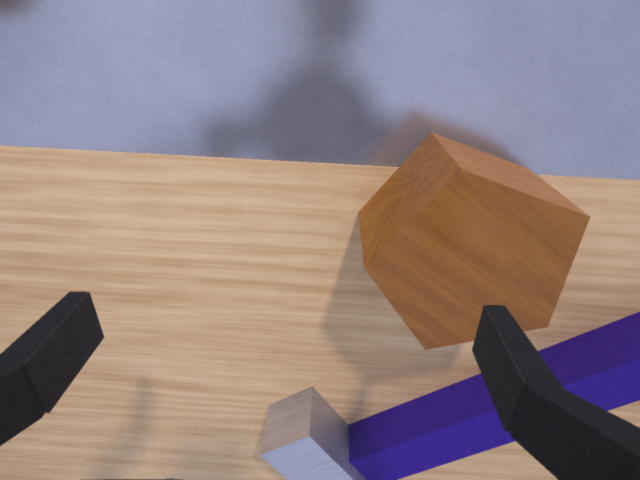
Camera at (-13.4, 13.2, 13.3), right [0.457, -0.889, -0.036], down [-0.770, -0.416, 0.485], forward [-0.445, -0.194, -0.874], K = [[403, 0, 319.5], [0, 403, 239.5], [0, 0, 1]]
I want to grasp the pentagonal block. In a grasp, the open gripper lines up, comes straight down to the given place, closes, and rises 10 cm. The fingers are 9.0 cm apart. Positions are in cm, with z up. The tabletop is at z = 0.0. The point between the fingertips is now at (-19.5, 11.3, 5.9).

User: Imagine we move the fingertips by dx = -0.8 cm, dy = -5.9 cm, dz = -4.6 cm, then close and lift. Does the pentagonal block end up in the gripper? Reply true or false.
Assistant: false

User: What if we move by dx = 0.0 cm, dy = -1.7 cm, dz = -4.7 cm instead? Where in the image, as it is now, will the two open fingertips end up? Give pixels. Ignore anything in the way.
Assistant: (215, 246) and (475, 253)
